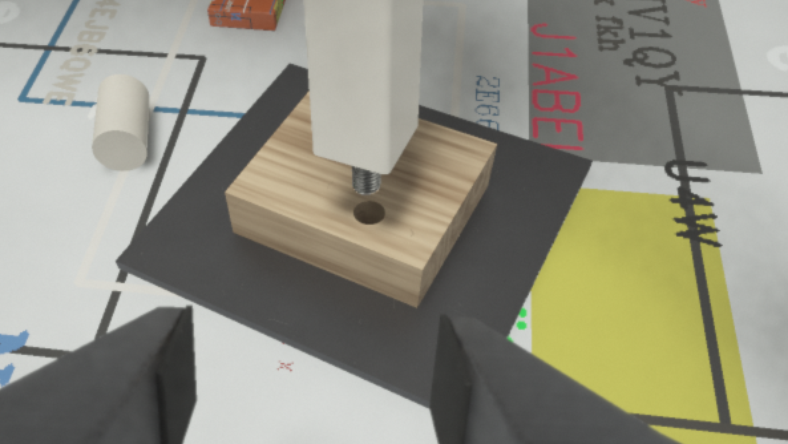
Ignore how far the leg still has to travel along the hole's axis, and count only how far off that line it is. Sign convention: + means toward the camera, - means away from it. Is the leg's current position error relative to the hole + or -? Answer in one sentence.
The error is +.
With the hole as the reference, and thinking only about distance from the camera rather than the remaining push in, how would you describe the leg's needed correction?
Further from the camera
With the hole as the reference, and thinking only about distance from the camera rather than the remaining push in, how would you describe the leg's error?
Closer to the camera than the target
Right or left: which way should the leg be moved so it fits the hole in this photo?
right
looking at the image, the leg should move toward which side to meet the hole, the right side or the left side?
the right side
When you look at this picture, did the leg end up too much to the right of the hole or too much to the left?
left
